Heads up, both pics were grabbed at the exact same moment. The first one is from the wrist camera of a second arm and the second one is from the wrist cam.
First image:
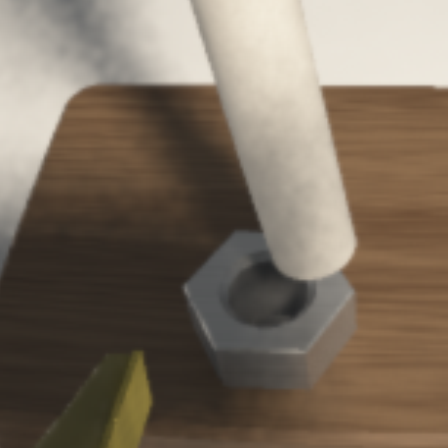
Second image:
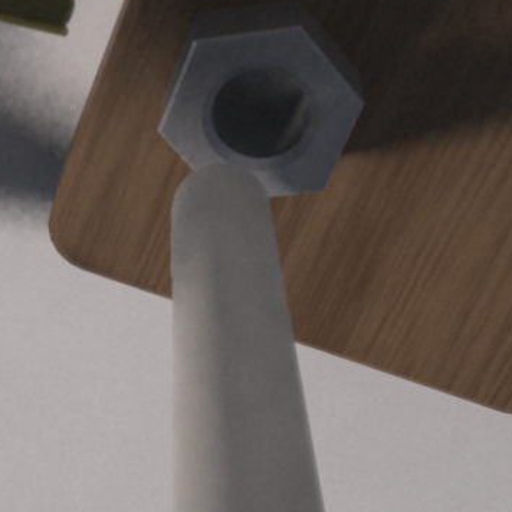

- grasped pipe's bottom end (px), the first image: (313, 246)
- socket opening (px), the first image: (267, 287)
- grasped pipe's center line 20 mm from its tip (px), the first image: (283, 139)
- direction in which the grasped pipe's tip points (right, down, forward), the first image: [0.12, 0.75, 0.65]
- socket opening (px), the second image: (260, 118)
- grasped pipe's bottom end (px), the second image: (221, 209)
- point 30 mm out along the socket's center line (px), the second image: (259, 233)
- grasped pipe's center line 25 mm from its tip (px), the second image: (228, 295)
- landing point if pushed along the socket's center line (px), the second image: (223, 165)
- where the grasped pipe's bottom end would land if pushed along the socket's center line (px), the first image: (318, 299)

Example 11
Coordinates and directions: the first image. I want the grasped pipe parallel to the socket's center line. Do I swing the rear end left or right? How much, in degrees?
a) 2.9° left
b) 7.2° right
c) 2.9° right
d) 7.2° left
b

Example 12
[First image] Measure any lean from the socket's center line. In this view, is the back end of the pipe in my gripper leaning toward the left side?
Yes

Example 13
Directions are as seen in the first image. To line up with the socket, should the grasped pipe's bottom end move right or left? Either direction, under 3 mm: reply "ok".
left

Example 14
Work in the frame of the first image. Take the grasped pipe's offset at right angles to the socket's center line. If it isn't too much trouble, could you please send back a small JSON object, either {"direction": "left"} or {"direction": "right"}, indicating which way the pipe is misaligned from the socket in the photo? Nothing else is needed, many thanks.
{"direction": "right"}

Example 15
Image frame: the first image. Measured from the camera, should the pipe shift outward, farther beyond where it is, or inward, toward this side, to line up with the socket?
Outward

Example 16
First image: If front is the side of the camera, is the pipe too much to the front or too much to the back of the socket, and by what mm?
Too much to the front, 3.4 mm.

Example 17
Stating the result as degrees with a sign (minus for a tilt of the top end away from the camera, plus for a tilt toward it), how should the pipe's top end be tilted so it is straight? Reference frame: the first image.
+2.1°

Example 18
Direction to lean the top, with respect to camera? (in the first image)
Toward the camera.
